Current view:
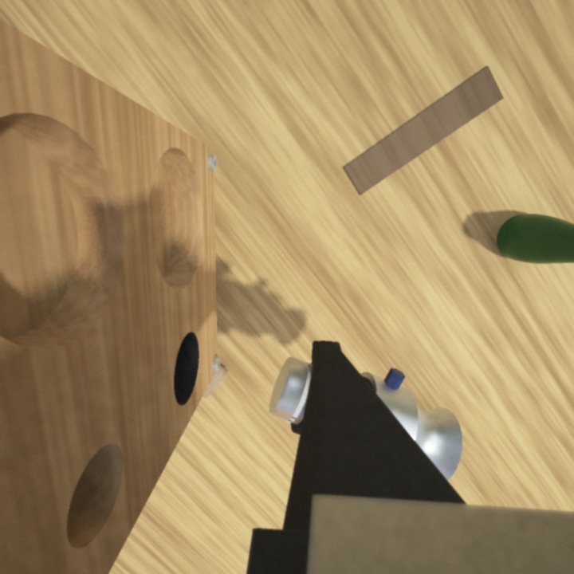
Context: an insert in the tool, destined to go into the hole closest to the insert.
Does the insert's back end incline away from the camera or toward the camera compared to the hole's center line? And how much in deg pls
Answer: away, 12°

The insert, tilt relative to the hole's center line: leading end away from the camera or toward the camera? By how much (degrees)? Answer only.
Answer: toward, 12°

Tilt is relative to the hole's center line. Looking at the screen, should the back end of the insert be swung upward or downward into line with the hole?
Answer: upward

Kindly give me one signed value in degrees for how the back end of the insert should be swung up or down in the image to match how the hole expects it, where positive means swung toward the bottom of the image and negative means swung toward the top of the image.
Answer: -17°

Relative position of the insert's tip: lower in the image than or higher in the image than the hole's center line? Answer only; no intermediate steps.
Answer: lower

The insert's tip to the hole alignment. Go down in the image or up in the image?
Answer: up

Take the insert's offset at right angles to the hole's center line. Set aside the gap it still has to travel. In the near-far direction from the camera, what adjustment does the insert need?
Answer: Move it nearer the camera.

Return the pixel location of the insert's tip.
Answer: [279, 384]

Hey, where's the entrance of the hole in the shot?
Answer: [187, 367]

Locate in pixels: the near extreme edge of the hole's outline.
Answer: [175, 366]

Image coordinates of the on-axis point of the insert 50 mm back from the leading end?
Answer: [402, 431]

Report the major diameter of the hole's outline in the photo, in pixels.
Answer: 74 px

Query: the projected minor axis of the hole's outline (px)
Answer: 23 px

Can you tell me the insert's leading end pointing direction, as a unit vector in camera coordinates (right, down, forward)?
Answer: [-0.92, -0.38, -0.08]

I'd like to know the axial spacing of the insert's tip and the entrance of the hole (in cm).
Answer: 3.1 cm

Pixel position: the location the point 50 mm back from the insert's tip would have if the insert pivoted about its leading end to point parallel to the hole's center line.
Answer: [419, 393]

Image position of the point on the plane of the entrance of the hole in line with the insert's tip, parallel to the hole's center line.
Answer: [194, 378]

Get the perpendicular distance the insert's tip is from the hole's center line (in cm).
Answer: 1.0 cm
